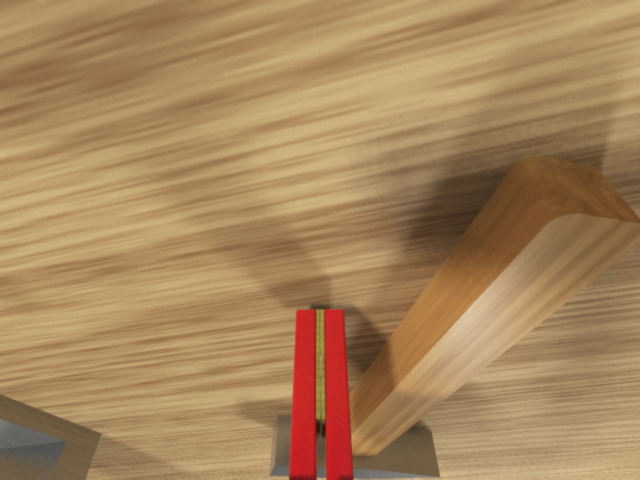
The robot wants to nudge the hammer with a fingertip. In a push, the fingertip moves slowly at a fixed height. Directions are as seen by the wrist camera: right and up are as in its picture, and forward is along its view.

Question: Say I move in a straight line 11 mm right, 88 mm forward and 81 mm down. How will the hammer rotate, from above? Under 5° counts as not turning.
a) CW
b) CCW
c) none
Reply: c

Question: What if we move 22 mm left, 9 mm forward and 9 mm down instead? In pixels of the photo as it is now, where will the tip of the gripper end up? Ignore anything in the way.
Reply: (255, 343)

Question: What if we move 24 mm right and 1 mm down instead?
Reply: (397, 325)
